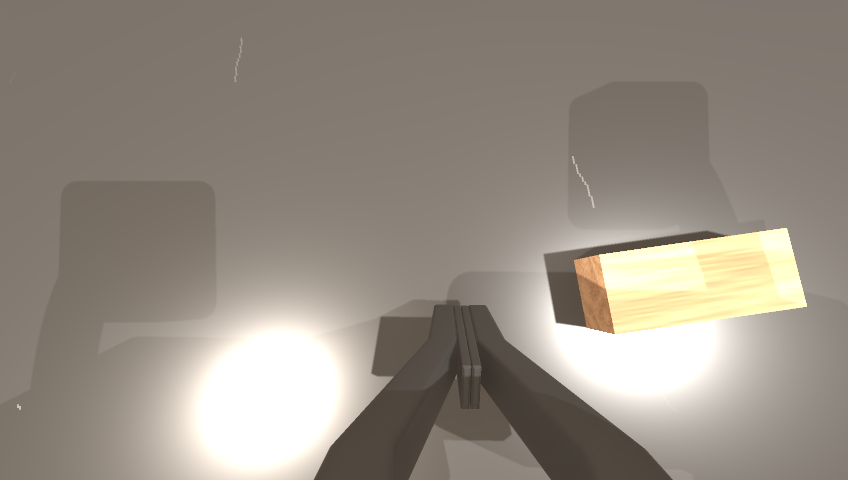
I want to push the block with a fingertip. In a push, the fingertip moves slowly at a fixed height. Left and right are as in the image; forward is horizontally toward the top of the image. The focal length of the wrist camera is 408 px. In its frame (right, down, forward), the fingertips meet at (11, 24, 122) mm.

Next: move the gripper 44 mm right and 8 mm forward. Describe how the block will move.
It slides along with almost no turn.
